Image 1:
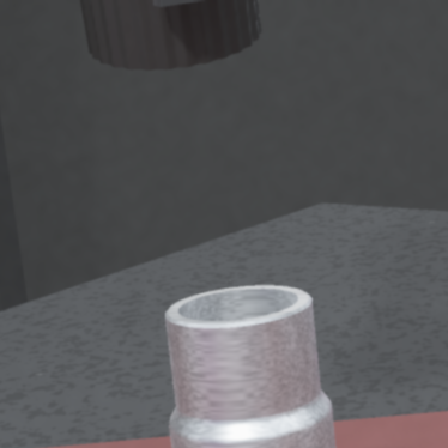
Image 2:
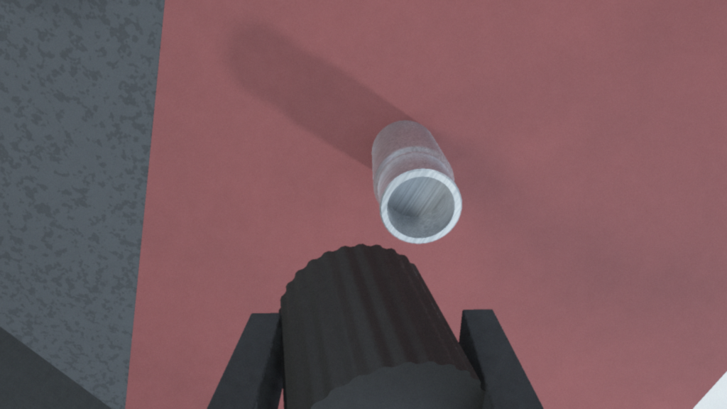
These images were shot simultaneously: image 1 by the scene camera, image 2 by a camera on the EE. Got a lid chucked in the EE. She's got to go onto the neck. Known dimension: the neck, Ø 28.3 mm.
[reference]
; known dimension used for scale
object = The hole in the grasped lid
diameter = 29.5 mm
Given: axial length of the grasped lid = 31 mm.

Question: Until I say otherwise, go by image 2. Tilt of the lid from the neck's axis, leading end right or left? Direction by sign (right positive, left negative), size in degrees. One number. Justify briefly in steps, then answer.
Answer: Leading end at (353, 305)
20 mm back along its center line: (375, 378)
If it were straight, that would be at (350, 375)
The difference has a component of 23.0 px right
At about 5.38 px/mm, that's 23.0 / 5.38 = 4.3 mm
Its tail end leans asin(4.3 / 20) = 12° that way, so its leading end points left
So: -12
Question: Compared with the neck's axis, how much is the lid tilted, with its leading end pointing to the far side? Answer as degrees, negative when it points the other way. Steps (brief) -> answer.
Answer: If it were straight, the lid would be seen about 38° from end-on
It's seen about 44° from end-on
Its tail end leans 44 - 38 = 6° to the far side, so its leading end points to the near side
So: -6
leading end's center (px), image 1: (175, 39)
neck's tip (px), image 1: (238, 304)
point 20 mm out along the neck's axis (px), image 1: (227, 202)
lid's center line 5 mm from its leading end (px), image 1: (172, 14)
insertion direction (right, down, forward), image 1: [0.08, 0.96, 0.25]
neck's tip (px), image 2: (420, 208)
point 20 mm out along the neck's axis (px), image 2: (429, 236)
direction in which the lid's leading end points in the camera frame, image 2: [-0.23, -0.46, 0.86]
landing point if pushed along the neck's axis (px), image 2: (358, 213)
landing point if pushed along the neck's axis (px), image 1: (204, 282)
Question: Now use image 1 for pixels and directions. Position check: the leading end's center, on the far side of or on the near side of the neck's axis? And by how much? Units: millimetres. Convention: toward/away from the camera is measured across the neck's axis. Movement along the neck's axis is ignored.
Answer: 20.6 mm to the far side
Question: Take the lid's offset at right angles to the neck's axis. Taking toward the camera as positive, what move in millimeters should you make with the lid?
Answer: 20.6 mm
